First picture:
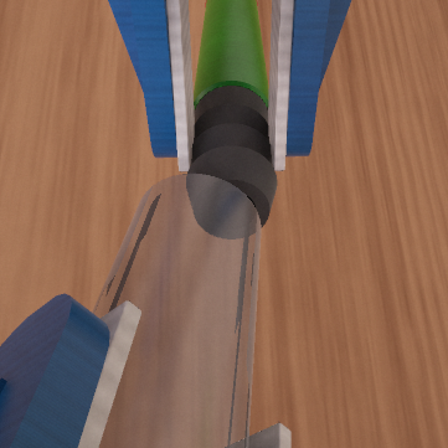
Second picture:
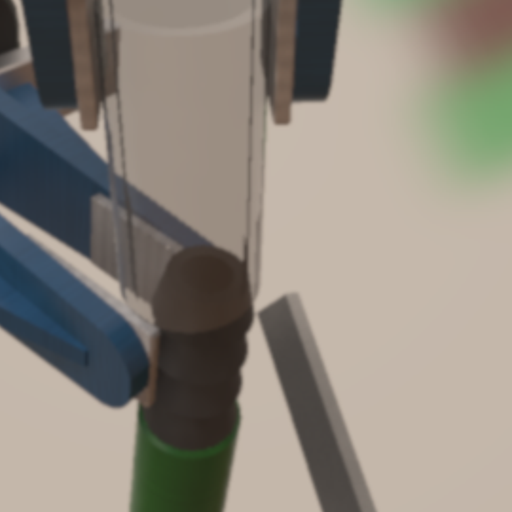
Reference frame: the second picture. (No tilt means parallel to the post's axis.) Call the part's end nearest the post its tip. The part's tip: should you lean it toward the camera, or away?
toward

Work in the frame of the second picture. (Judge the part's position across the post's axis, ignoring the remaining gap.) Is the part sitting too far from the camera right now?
No

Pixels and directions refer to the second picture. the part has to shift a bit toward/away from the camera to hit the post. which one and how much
away, 4.2 mm

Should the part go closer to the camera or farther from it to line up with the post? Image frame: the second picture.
Farther

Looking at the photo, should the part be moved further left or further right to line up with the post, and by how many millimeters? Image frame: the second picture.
Further right, 2.2 mm

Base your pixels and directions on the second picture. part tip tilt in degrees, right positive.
6

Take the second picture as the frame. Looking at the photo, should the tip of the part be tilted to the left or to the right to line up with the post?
To the left.

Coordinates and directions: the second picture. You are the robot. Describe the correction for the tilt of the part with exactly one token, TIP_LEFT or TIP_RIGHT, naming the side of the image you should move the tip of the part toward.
TIP_LEFT
